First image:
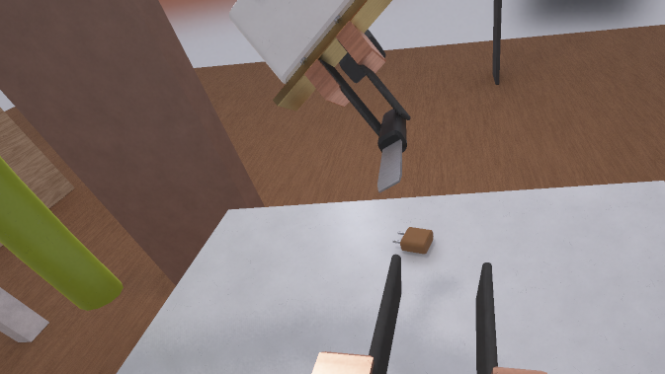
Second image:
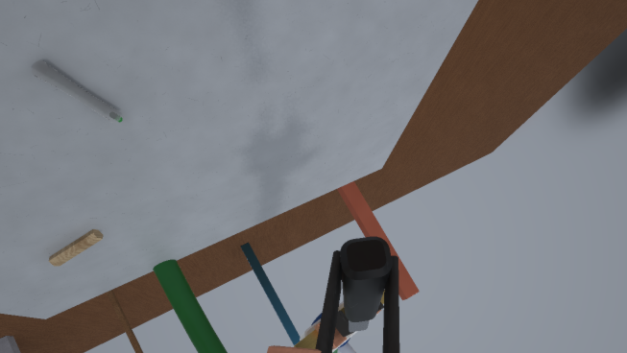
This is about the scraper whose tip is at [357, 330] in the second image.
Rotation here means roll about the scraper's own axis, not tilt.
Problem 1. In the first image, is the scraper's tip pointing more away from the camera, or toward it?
toward

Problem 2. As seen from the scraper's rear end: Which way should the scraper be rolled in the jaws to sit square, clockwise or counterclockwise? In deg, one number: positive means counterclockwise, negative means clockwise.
-14

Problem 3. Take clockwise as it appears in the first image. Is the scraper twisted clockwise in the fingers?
yes

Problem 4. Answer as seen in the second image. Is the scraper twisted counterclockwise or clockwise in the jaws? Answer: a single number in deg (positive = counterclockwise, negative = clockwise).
14
